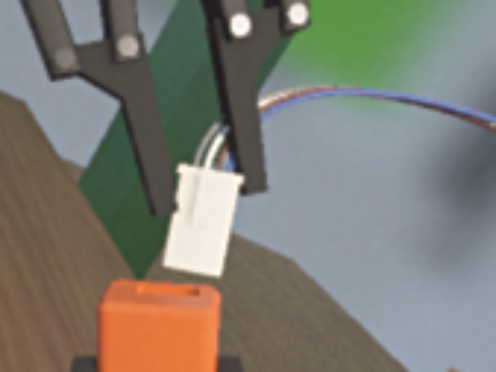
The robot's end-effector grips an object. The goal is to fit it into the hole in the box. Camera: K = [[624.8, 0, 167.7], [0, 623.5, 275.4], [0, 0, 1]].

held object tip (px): [191, 270]
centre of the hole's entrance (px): [168, 290]
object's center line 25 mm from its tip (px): [210, 177]
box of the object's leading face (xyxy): [162, 265, 219, 276]
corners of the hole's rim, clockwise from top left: [140, 284], [200, 288], [198, 296], [136, 292]
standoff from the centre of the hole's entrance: 1.8 mm
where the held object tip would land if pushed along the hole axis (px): [191, 277]
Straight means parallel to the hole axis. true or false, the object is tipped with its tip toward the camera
true
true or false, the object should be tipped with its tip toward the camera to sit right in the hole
false
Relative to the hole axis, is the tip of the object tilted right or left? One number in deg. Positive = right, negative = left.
-9.0
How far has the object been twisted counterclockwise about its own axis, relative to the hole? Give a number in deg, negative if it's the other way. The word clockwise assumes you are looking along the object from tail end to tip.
-0.6
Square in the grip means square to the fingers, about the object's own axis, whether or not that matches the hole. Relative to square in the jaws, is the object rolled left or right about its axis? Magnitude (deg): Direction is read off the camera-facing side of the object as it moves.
left, 15.1°
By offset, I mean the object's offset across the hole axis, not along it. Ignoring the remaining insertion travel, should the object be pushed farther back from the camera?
No.
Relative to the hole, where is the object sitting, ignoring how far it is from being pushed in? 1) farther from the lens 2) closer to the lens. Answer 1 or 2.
1
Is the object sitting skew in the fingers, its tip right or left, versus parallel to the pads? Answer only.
left
